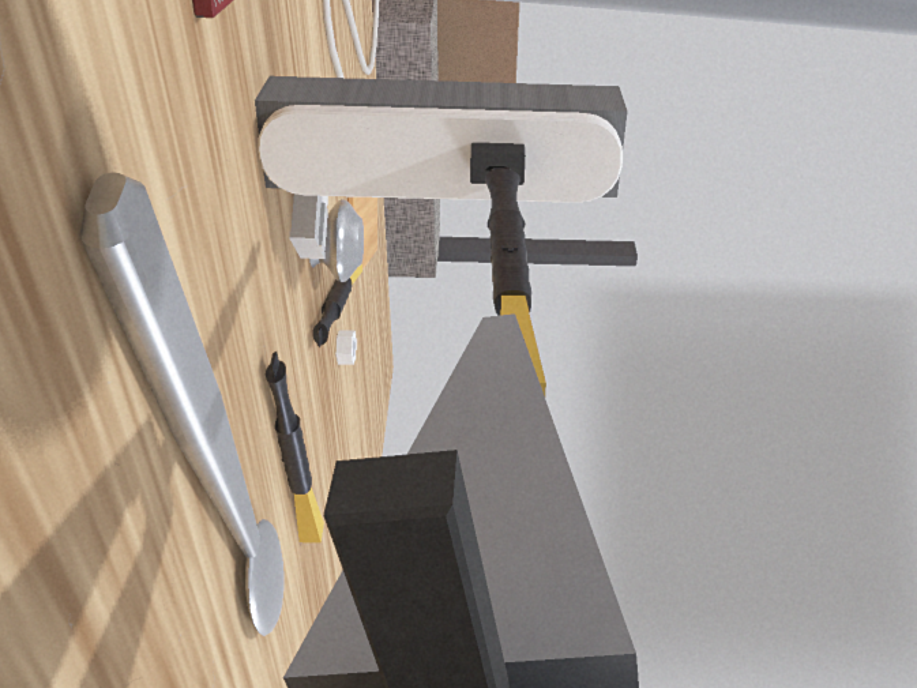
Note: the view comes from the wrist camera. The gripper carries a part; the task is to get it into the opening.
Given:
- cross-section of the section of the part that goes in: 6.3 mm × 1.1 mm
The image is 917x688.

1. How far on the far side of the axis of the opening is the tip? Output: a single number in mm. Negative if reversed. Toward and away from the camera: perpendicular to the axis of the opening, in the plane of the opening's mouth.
-5
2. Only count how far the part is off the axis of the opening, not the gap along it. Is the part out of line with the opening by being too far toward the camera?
Yes
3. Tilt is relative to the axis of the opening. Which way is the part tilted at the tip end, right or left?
Left
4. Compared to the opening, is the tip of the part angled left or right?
Left.
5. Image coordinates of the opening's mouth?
x=497, y=168
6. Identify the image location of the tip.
x=501, y=170
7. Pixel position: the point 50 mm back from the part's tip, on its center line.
x=510, y=273
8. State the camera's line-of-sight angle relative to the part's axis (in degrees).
24°
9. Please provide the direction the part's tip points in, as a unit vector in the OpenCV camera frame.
[-0.03, -0.56, 0.83]
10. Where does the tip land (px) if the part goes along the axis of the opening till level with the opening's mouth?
x=501, y=152
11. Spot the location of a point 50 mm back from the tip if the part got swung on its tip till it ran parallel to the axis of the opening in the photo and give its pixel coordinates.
x=503, y=276
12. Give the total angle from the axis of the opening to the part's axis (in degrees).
2°
